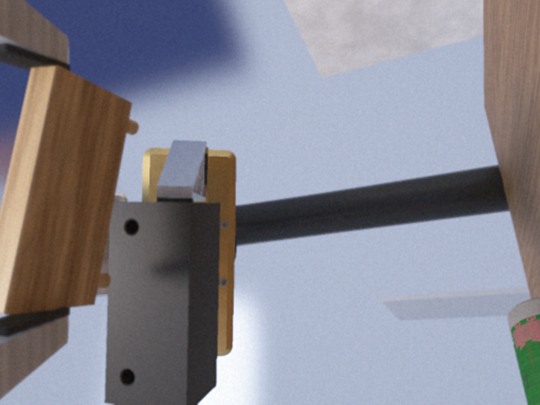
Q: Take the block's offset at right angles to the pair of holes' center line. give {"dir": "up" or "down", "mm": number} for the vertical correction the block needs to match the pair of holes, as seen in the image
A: {"dir": "down", "mm": 28.1}
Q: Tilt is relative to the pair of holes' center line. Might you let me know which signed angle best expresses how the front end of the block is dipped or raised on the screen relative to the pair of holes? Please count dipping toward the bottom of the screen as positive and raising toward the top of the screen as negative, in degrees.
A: +8°
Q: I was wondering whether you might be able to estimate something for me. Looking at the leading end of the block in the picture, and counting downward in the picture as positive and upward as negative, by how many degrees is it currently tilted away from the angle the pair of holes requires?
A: +8°
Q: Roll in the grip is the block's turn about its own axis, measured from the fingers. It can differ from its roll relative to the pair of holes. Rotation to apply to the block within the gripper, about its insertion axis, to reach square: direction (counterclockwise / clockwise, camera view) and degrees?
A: counterclockwise, 5°
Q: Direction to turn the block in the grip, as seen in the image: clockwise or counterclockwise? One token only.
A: counterclockwise
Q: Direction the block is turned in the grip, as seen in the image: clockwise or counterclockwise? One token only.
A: clockwise
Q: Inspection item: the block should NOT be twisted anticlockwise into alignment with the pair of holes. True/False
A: False
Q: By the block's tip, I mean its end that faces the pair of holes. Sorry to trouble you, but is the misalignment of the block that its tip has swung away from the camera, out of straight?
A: No
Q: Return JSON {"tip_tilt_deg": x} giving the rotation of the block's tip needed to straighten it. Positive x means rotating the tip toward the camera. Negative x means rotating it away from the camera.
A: {"tip_tilt_deg": -5}
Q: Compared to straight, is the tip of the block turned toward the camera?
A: Yes
